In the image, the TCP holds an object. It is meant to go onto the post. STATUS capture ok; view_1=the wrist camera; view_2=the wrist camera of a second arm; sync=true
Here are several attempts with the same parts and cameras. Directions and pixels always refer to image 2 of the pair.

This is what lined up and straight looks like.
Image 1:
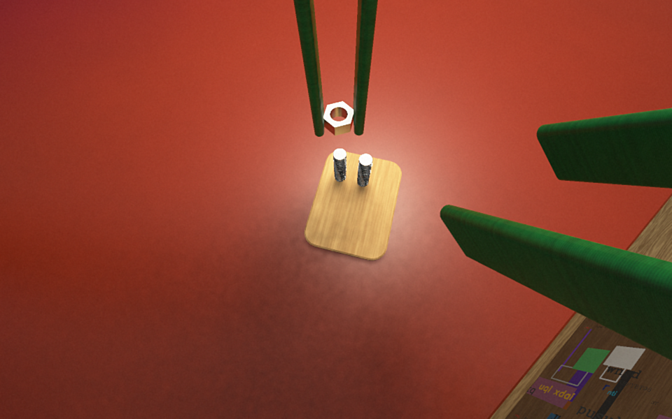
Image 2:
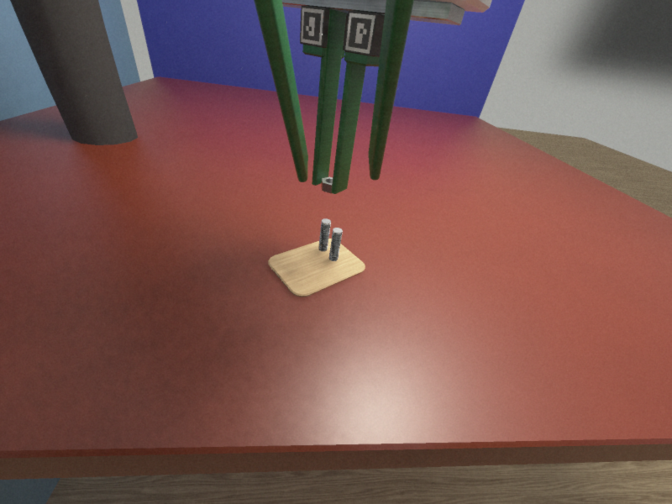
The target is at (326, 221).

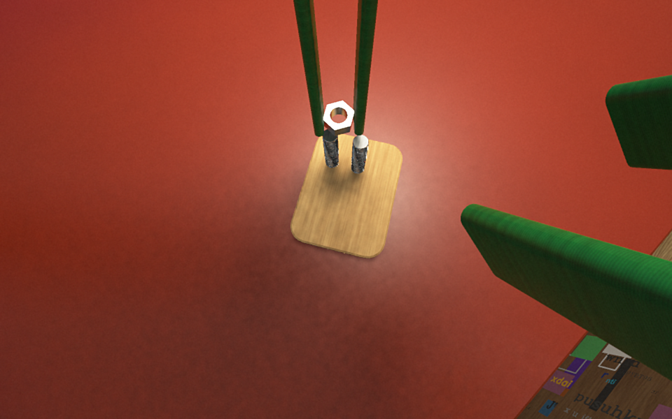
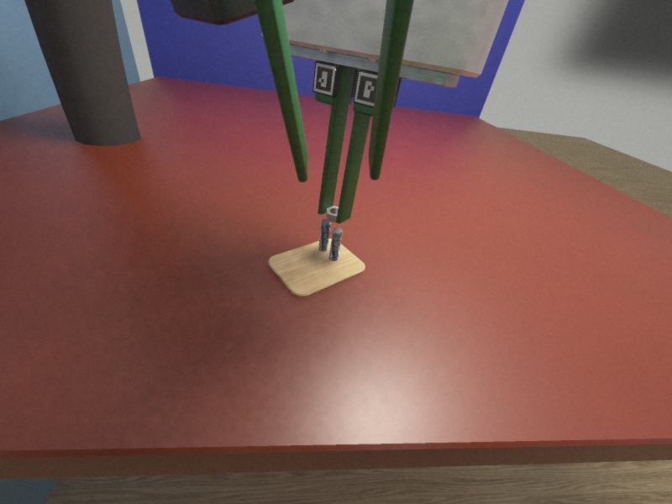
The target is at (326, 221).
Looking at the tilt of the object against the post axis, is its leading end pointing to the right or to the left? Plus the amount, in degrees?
right, 4°
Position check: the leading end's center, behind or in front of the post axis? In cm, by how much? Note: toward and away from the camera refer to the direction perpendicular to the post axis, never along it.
behind, 0.17 cm
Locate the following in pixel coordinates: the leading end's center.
(334, 217)

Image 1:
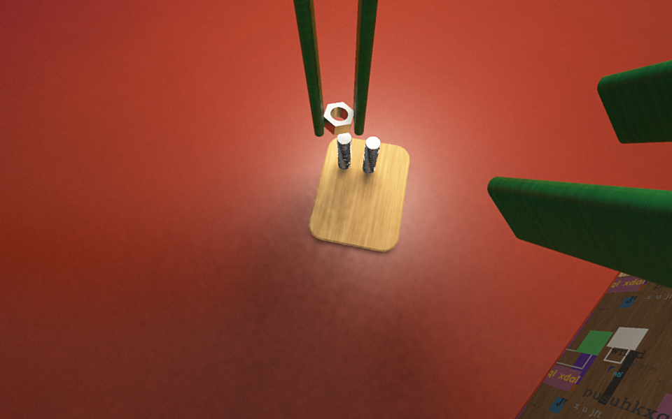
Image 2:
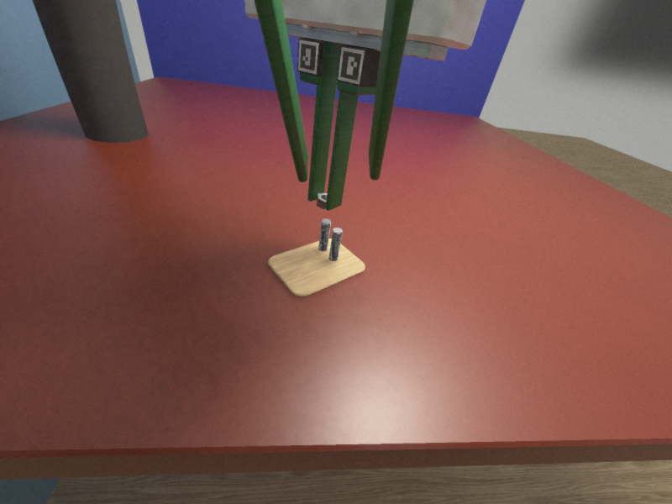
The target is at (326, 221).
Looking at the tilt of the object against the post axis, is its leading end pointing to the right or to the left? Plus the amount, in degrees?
left, 8°
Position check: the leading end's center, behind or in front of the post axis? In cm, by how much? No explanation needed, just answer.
behind, 0.15 cm
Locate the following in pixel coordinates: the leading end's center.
(324, 205)
